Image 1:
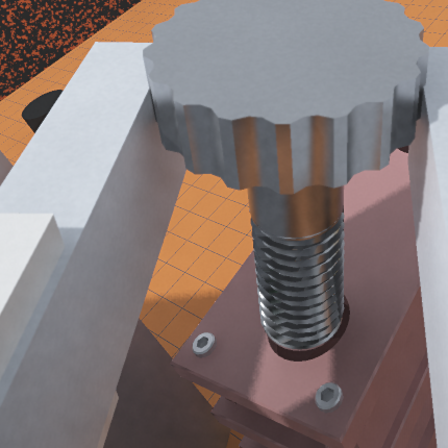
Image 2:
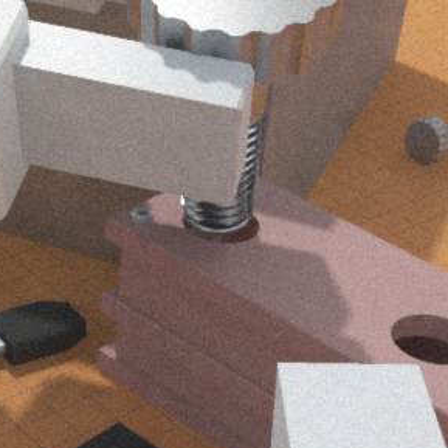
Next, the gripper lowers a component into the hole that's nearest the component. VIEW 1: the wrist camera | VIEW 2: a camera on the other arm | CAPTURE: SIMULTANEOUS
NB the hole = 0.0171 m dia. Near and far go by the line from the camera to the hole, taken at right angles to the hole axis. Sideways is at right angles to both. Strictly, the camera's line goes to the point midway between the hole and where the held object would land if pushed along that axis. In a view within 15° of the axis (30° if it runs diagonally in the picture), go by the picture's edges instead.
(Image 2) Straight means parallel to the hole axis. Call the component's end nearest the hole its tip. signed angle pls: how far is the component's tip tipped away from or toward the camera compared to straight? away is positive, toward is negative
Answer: +18°
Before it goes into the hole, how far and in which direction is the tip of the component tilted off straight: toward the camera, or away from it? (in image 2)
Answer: 18° away from the camera
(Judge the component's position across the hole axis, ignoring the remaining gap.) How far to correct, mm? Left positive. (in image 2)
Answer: -1 mm
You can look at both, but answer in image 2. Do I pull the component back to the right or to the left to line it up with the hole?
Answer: right
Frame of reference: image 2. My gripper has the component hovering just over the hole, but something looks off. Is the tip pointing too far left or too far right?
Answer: Too far right.
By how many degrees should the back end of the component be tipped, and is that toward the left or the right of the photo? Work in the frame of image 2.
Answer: 2°, toward the right.
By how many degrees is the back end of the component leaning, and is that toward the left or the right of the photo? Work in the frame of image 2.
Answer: 2°, toward the left.
